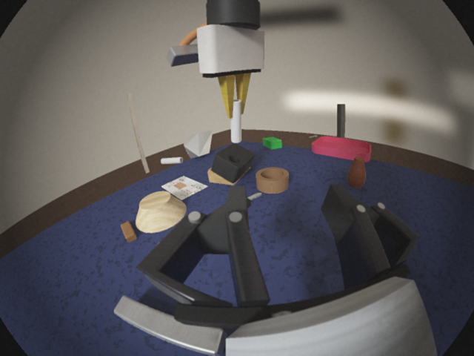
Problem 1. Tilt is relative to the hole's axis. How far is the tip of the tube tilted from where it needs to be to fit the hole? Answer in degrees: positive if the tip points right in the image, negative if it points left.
+18°
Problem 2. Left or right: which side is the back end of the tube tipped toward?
Left
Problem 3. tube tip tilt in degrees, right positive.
18
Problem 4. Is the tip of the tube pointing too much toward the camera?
No
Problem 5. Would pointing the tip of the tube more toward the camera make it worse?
No
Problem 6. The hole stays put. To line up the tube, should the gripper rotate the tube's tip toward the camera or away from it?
Rotate the tip 7° toward the camera.
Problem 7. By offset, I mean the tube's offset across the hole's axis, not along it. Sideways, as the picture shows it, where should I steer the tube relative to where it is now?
Further right
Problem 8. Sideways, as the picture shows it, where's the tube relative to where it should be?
Too far left
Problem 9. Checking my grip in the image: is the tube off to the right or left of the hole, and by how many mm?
Left, 7.6 mm
